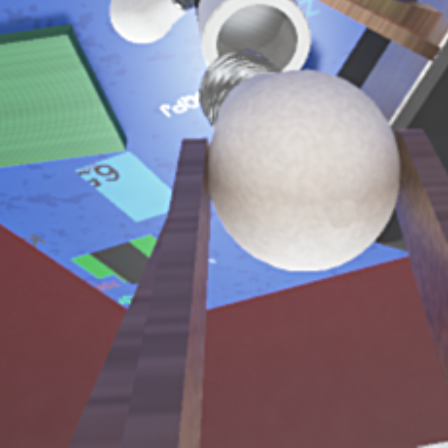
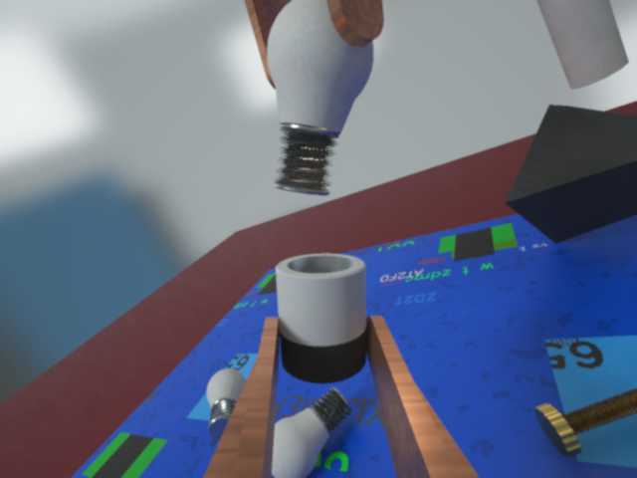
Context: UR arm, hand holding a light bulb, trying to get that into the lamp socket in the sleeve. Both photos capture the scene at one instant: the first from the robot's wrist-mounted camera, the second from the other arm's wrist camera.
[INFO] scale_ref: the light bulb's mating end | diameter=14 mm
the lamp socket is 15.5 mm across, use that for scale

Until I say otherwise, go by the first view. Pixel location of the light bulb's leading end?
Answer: (239, 89)
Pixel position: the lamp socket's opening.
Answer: (257, 43)
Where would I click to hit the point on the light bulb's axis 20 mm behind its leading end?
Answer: (279, 137)
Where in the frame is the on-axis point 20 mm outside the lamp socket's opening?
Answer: (276, 91)
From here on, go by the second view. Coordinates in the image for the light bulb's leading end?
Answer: (301, 190)
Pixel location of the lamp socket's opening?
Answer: (320, 263)
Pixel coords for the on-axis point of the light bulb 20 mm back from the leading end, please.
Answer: (314, 100)
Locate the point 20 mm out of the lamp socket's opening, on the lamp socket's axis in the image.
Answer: (317, 175)
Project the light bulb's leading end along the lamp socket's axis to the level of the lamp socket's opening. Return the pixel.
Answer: (304, 259)
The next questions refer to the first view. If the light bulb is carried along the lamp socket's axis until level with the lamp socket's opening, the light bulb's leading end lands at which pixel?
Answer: (228, 48)
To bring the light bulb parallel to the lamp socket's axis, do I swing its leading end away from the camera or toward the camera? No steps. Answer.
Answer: Toward
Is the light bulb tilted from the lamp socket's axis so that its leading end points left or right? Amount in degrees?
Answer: 10° left
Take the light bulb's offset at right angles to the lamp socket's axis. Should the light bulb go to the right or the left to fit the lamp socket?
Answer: It should go to the right.
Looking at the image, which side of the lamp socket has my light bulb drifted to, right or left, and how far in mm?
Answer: Left, 5.6 mm
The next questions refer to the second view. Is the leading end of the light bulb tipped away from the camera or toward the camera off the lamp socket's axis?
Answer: Away
